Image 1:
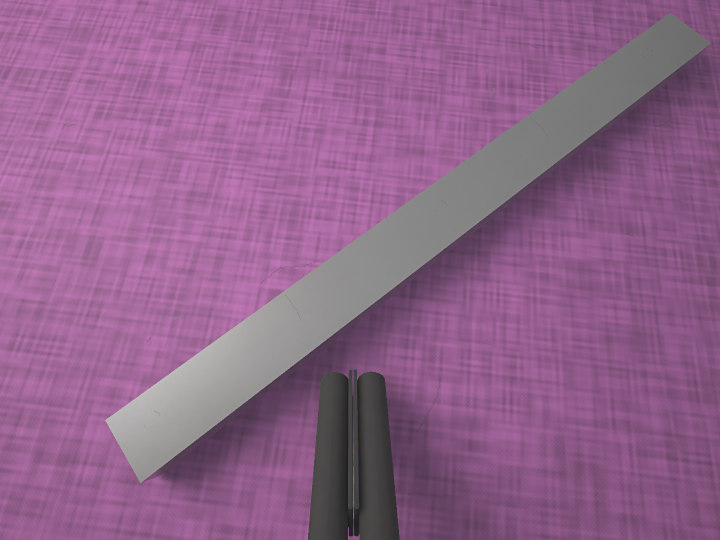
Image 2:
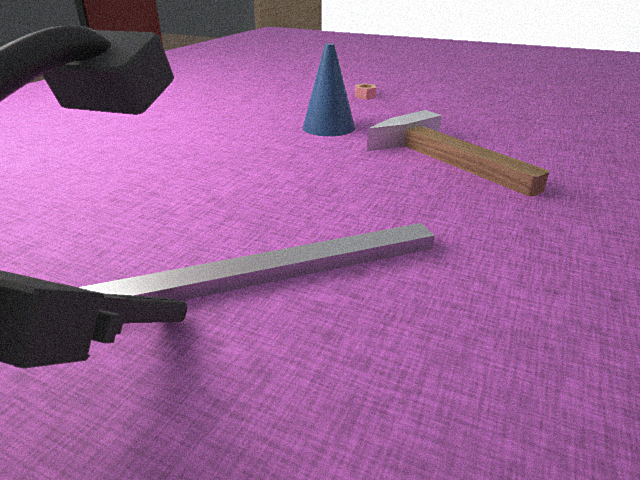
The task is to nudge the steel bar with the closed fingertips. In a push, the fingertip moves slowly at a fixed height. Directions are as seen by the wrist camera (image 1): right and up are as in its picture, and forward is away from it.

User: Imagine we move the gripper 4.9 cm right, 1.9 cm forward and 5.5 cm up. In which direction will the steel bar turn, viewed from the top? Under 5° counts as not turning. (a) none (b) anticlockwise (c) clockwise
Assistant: a
